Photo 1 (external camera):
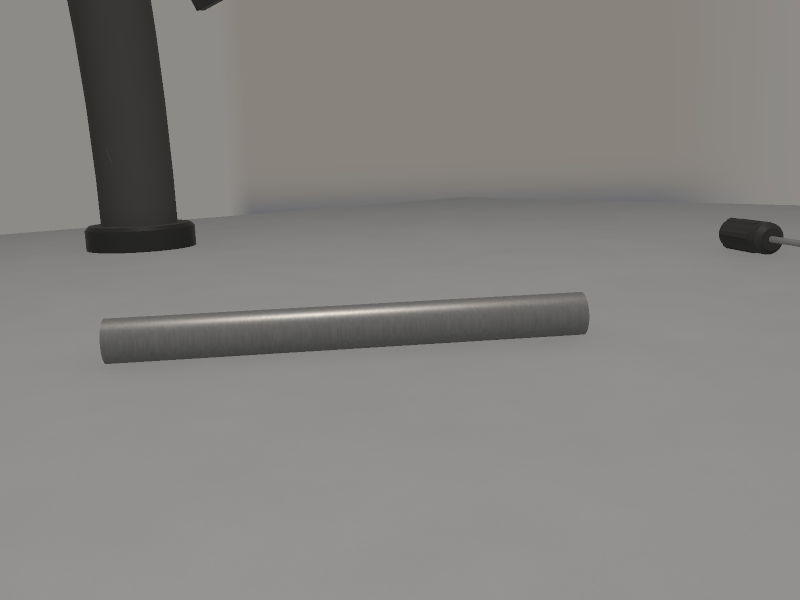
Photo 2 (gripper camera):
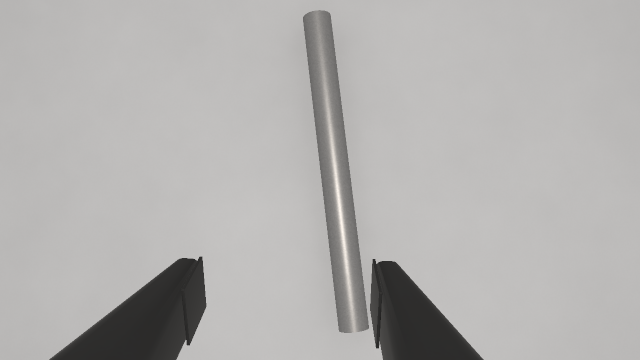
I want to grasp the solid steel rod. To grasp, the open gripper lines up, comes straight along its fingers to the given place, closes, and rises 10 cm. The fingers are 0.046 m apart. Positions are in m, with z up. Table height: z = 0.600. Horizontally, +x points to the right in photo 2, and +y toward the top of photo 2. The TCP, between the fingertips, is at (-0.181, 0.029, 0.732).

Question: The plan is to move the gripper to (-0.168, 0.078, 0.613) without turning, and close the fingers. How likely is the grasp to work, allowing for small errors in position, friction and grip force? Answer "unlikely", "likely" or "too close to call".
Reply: too close to call
